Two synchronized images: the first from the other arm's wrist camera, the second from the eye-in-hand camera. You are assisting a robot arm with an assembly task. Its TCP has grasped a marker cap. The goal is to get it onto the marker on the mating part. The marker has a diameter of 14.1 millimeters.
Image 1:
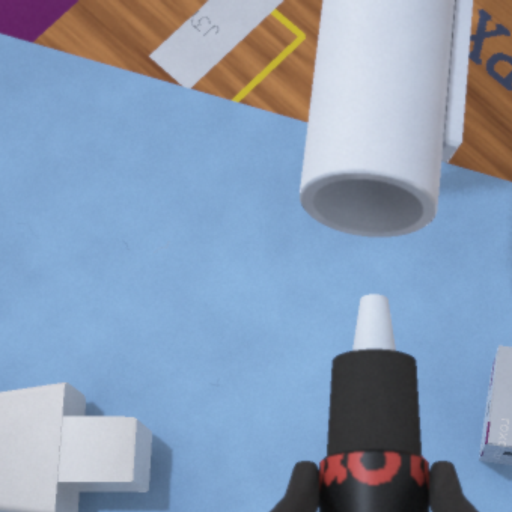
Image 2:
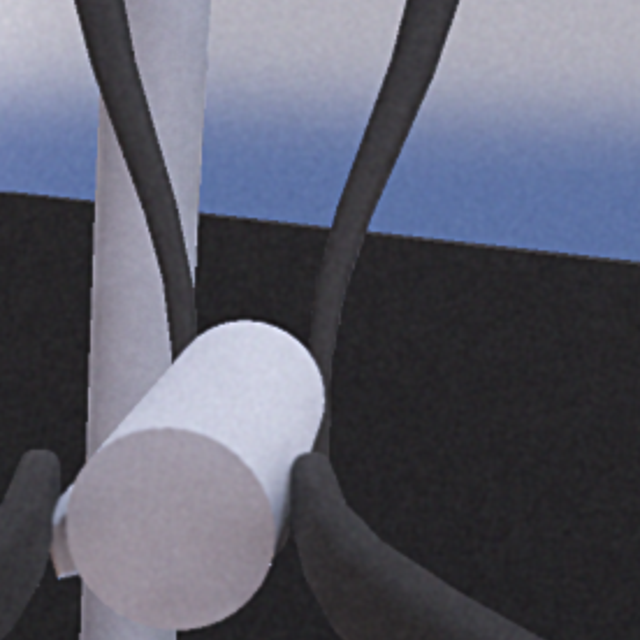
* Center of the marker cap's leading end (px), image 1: (368, 207)
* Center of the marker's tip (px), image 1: (374, 299)
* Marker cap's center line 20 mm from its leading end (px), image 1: (381, 76)
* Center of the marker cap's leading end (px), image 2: (246, 397)
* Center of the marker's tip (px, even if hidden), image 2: (238, 546)
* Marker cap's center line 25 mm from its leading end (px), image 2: (215, 450)
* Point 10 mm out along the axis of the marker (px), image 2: (235, 572)
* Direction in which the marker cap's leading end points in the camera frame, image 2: [0.17, -0.25, 0.95]
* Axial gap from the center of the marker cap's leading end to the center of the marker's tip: 5 mm
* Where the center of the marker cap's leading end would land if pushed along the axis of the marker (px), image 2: (248, 388)
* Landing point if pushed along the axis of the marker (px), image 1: (368, 242)
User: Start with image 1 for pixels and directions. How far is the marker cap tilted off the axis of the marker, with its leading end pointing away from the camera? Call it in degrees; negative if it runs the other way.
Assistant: -1
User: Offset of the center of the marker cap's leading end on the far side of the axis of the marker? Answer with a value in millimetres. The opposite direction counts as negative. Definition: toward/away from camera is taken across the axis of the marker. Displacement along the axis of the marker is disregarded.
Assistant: -20
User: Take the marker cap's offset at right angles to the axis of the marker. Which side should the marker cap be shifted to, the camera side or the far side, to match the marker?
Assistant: The far side, 20 mm.
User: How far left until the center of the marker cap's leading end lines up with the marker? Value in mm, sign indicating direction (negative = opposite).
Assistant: -1
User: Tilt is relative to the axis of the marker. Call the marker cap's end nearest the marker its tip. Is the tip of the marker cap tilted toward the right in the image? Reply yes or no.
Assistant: no
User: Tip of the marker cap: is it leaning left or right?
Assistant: Left.
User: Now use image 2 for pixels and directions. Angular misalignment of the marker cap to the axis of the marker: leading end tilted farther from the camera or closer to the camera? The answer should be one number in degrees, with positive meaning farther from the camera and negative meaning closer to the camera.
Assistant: -1
